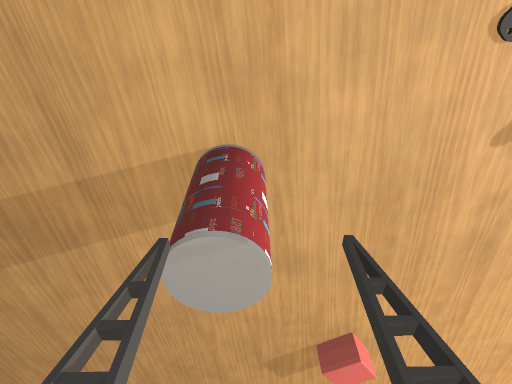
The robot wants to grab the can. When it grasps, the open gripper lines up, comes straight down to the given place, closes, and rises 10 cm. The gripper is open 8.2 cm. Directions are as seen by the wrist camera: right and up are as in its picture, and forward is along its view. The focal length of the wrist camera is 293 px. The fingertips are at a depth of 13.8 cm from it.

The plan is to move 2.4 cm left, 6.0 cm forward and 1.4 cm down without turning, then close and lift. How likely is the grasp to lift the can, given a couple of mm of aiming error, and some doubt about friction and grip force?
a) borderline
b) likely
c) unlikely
b
